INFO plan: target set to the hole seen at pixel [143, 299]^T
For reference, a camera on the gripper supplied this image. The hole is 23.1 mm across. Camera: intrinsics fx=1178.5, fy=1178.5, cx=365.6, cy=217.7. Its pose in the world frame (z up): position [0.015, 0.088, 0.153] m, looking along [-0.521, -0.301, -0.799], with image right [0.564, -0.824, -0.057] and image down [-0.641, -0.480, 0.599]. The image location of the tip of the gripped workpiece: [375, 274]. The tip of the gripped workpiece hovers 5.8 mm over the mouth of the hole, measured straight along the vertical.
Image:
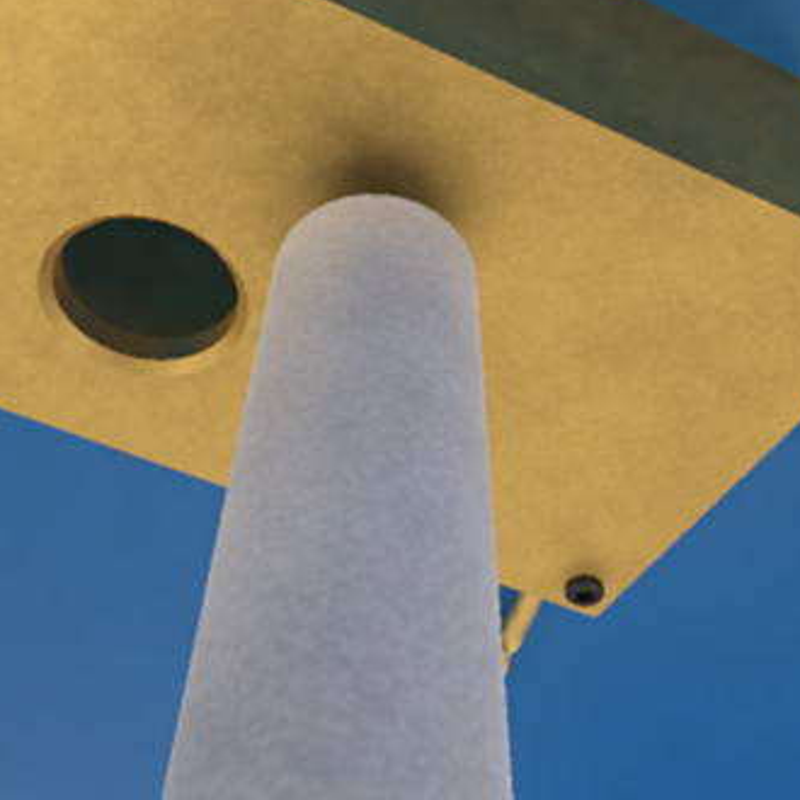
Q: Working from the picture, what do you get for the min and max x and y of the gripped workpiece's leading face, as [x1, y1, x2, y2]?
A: [293, 202, 457, 341]
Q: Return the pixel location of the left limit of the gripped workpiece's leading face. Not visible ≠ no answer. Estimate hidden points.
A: [294, 257]
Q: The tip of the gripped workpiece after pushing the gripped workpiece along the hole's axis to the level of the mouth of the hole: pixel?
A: [377, 242]
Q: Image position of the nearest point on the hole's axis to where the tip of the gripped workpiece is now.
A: [133, 332]
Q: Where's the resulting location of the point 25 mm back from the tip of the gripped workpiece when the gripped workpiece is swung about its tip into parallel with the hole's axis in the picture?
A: [361, 441]
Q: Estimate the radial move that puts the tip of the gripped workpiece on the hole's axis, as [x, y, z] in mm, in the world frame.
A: [-24.6, 17.8, 0.0]
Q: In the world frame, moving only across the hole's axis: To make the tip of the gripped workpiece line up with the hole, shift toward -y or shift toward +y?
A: +y
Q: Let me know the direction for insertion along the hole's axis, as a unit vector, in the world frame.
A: [0.00, 0.00, -1.00]
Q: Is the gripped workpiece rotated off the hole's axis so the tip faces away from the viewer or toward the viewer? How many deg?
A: 7° away
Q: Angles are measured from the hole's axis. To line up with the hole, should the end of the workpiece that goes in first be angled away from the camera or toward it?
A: toward
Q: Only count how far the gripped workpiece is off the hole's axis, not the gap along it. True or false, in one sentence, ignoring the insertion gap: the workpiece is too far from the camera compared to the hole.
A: False, it is not too far from the camera.
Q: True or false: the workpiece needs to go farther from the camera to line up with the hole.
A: True
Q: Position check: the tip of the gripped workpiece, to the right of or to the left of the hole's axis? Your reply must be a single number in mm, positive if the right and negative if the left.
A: 25.8
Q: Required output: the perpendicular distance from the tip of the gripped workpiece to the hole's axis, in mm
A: 30.4
